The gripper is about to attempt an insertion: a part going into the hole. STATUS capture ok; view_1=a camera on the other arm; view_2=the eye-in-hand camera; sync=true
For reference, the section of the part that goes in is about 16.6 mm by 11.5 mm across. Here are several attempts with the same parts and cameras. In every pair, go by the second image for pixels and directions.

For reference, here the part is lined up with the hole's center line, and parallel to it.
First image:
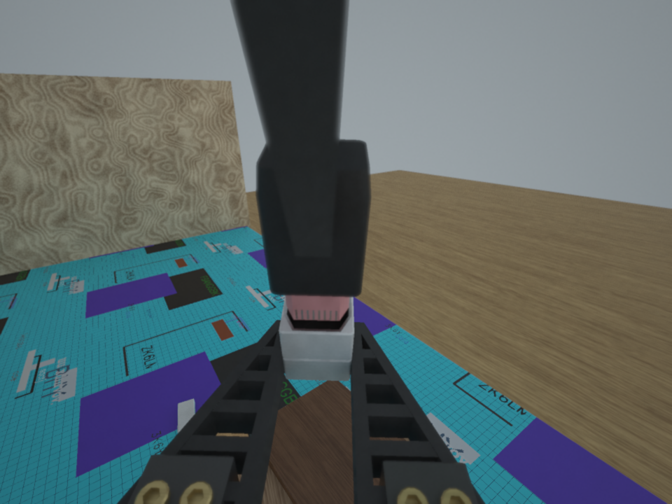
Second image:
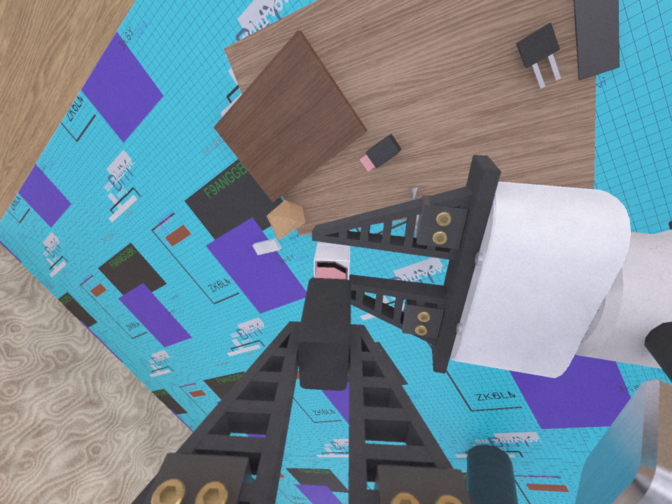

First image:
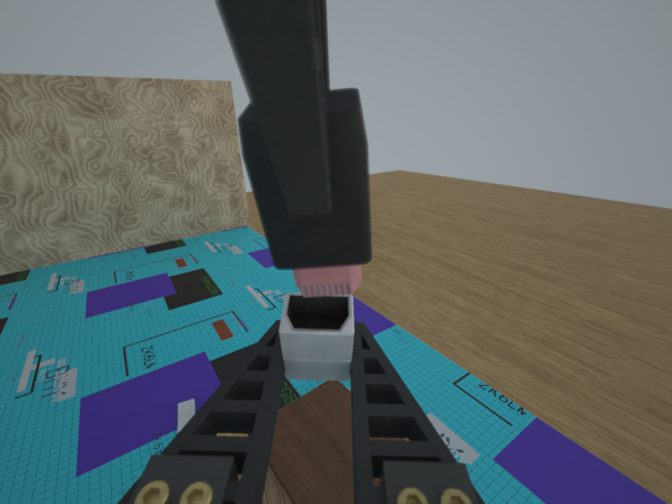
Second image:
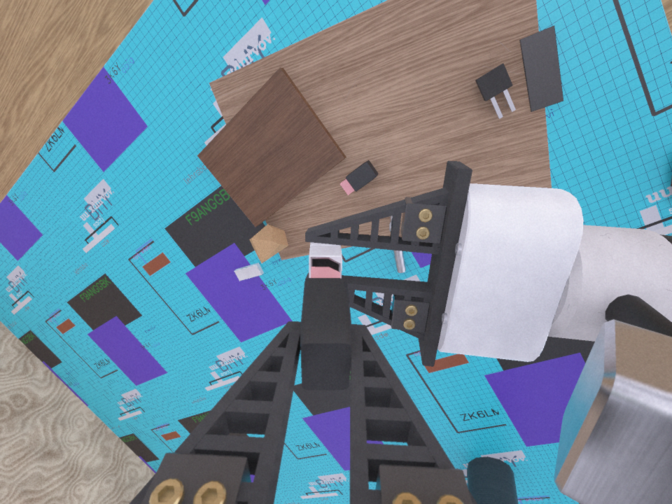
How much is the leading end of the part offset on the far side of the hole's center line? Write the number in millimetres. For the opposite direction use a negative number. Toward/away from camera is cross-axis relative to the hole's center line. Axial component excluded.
-2.9
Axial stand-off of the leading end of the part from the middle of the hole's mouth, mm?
12.3 mm

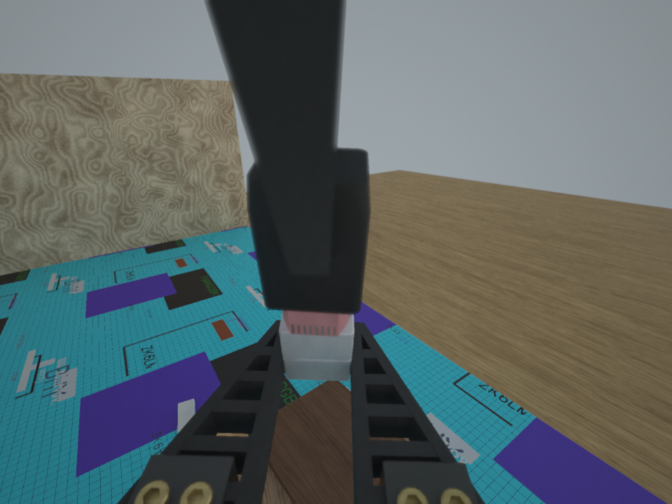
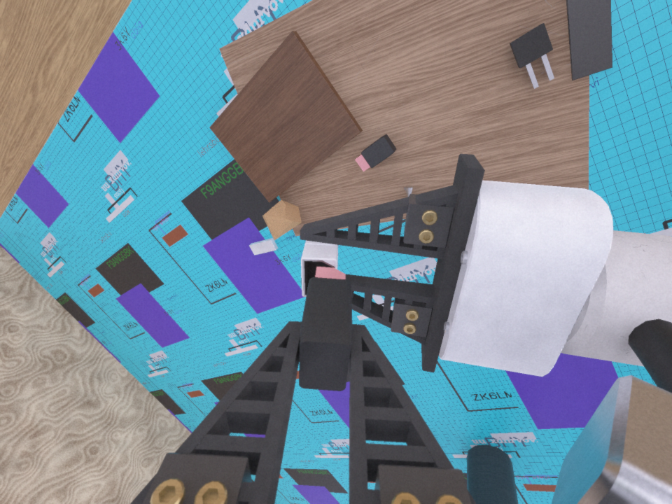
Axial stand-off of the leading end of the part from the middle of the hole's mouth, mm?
3.6 mm

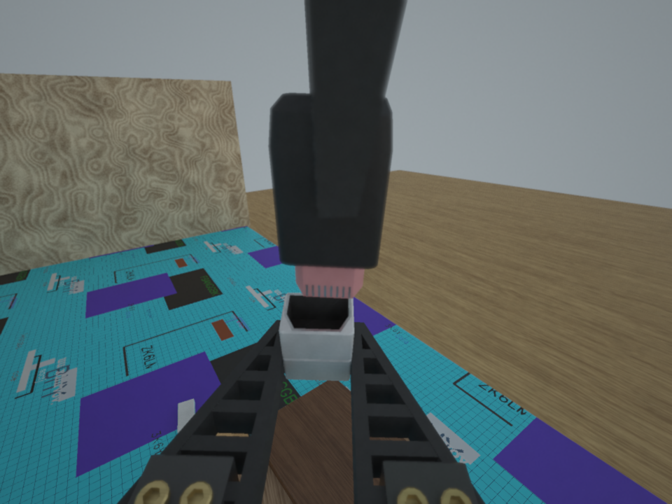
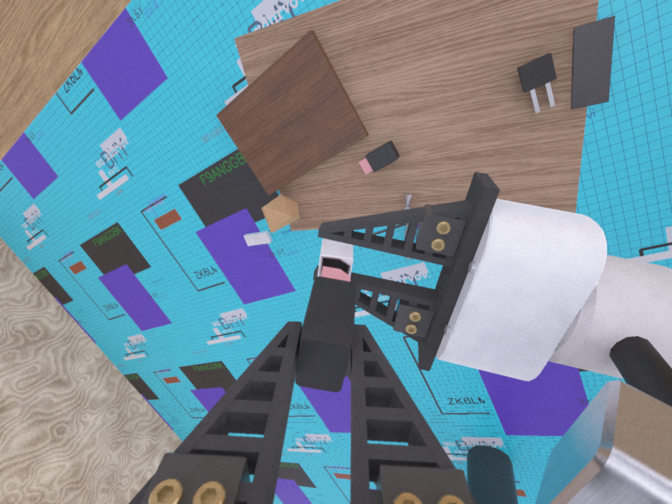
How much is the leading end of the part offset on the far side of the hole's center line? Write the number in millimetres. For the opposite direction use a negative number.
-3.0
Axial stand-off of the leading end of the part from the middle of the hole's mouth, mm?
11.8 mm

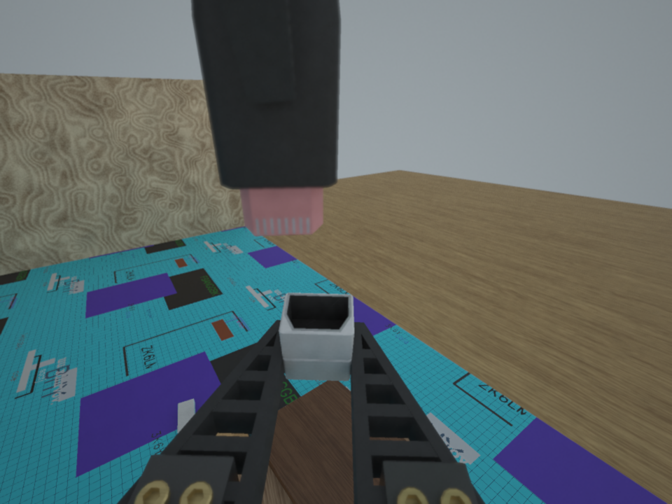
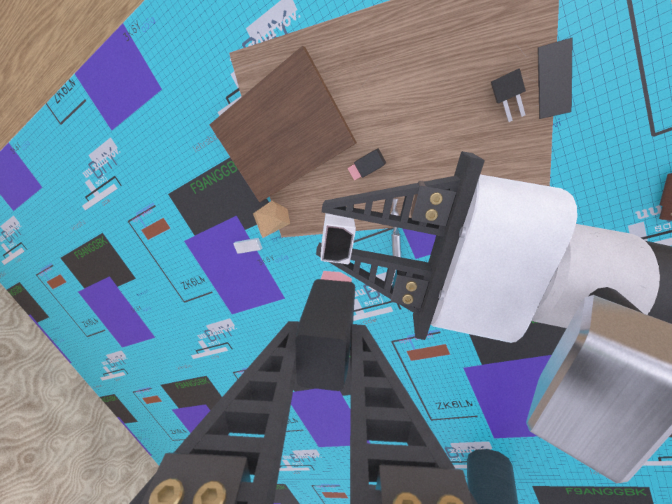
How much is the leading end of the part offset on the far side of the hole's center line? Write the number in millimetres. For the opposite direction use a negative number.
6.9
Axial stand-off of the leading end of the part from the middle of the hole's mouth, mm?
29.3 mm
